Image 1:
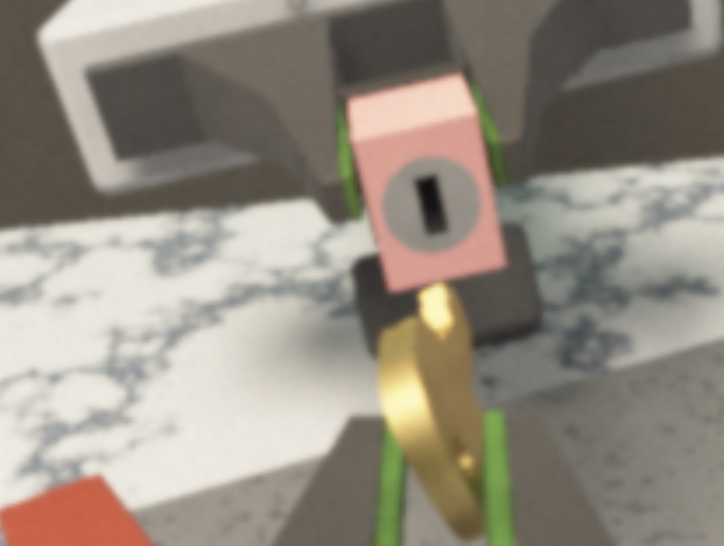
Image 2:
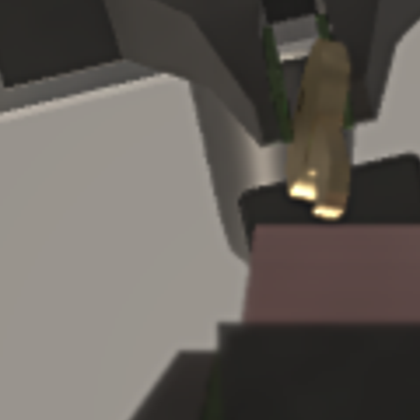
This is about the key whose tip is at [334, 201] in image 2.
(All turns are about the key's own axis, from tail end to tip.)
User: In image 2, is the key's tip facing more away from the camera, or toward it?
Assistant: Toward

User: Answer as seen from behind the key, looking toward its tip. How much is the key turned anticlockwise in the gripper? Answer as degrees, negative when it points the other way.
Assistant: 27
